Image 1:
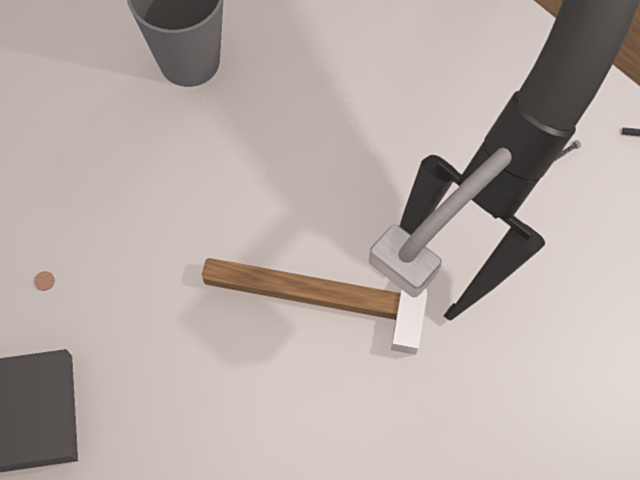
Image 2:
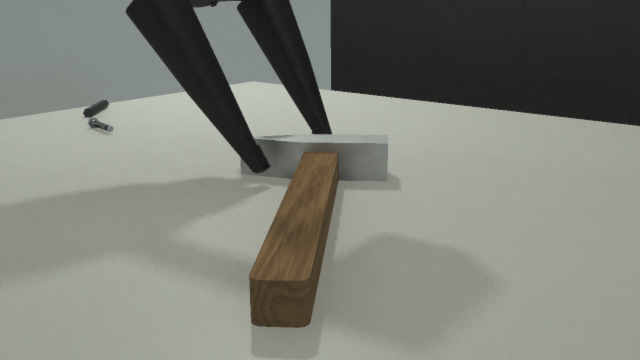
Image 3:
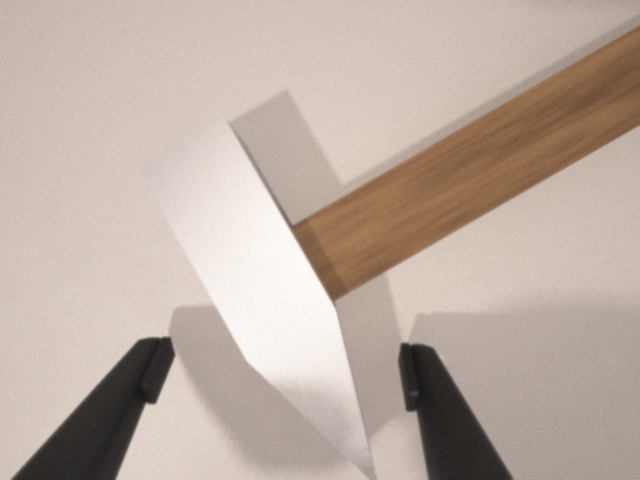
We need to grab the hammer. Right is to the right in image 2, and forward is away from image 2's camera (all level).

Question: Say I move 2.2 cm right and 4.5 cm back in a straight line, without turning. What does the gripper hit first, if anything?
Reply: The hammer
